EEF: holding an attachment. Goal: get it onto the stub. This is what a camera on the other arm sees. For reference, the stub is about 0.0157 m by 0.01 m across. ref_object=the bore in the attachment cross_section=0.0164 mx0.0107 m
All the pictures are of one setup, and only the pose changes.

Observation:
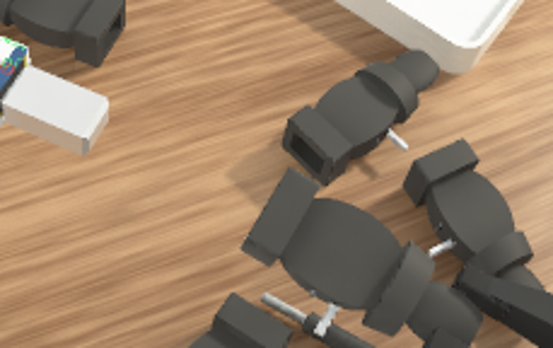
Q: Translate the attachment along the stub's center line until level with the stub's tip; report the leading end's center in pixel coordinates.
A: [102, 138]

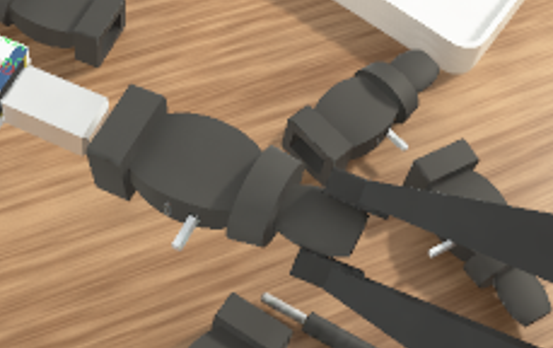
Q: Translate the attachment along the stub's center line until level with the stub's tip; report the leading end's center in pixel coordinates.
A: [85, 123]

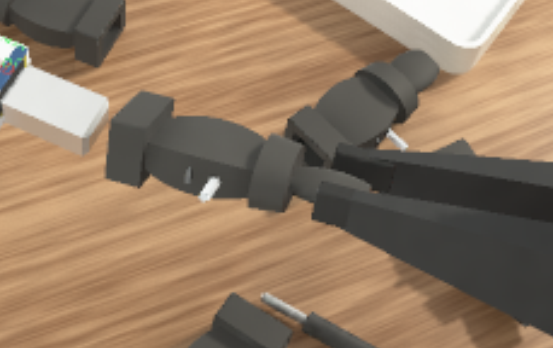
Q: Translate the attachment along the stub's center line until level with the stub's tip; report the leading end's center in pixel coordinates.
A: [101, 124]

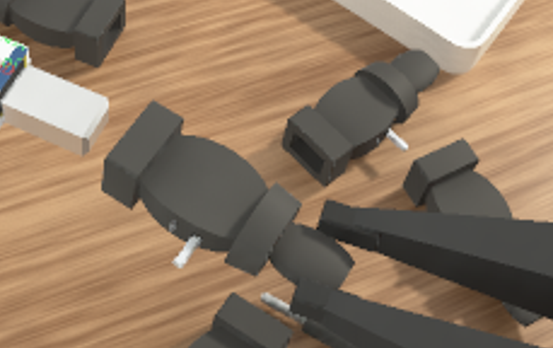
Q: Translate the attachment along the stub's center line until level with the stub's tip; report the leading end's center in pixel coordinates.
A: [95, 131]

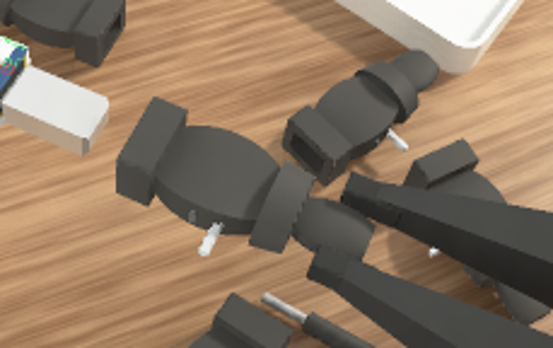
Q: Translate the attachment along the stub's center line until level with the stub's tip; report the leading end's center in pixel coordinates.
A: [99, 129]

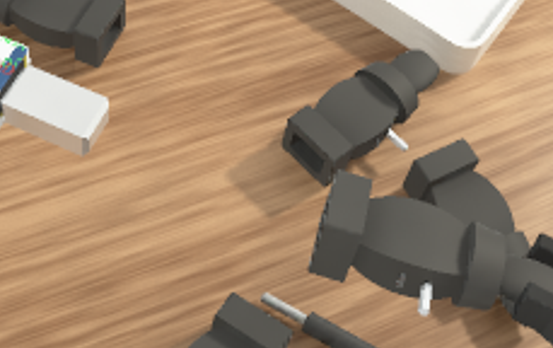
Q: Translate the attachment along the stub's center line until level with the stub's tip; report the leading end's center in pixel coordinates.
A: [99, 123]

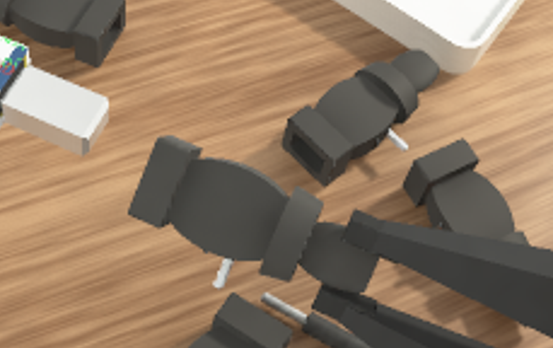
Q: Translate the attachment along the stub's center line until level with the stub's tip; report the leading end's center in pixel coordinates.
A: [100, 152]

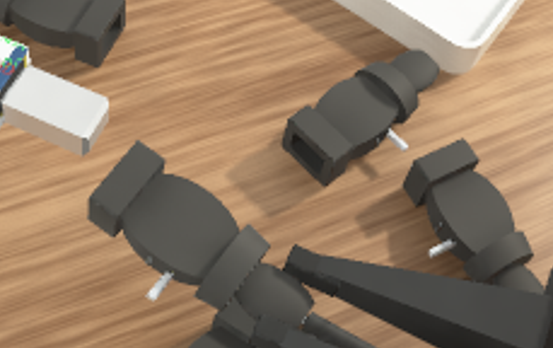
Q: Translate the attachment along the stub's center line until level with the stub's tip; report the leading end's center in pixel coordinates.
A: [98, 173]
